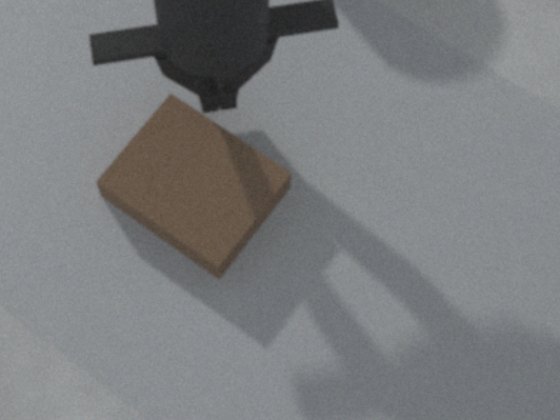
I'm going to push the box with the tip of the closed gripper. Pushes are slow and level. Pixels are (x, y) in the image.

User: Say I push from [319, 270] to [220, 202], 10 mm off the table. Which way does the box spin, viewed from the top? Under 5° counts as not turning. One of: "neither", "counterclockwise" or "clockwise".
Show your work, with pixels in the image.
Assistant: In the image, it goes mostly left.
The center of mass is at [194, 184].
The push's line passes through the center of mass.
Pushing left, through the center of mass, slides it with almost no turn.
Answer: neither
